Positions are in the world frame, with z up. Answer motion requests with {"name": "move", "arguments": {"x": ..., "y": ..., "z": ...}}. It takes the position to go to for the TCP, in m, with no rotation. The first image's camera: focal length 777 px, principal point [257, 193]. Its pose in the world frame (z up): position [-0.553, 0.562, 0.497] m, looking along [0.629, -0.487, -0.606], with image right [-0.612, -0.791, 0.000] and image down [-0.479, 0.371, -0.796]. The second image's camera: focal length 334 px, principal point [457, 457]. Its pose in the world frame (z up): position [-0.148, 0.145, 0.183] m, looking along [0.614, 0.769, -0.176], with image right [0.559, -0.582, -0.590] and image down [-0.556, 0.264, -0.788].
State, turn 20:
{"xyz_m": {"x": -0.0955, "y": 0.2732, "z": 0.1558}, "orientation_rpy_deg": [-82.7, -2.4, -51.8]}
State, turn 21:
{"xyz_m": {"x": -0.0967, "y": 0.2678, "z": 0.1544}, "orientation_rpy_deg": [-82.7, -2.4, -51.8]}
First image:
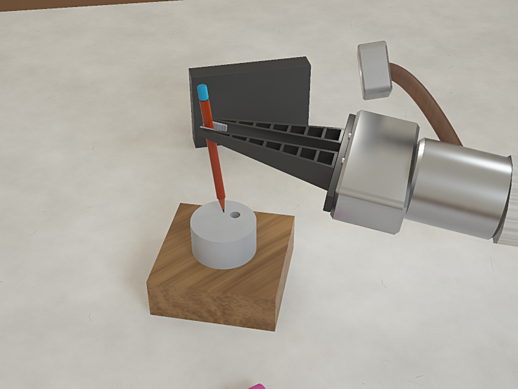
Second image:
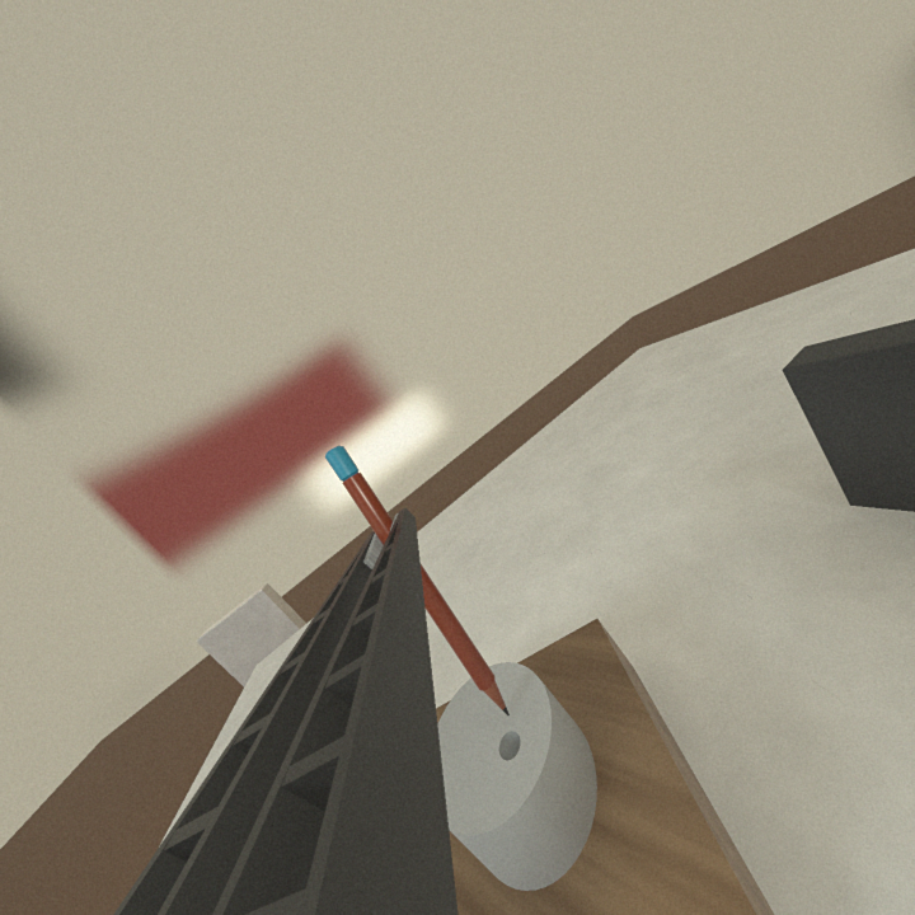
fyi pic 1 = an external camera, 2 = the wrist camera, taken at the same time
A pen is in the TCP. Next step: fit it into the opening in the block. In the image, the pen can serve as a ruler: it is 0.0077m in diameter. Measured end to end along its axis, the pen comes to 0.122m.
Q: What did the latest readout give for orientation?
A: [-82.7, -2.4, -51.8]
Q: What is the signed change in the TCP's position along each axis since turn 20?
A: {"x": -0.0012, "y": -0.0054, "z": -0.0014}
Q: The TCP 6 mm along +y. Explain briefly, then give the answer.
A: Now at {"x": -0.0967, "y": 0.2678, "z": 0.1544}
Move by {"x": 0.0000, "y": 0.0060, "z": 0.0000}
x: -0.0967 + 0.0000 = -0.0967
y: 0.2678 + 0.0060 = 0.2738
z: 0.1544 + 0.0000 = 0.1544
So: {"name": "move", "arguments": {"x": -0.0967, "y": 0.2738, "z": 0.1544}}
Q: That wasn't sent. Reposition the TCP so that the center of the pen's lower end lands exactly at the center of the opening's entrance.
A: {"name": "move", "arguments": {"x": -0.1052, "y": 0.2618, "z": 0.1542}}
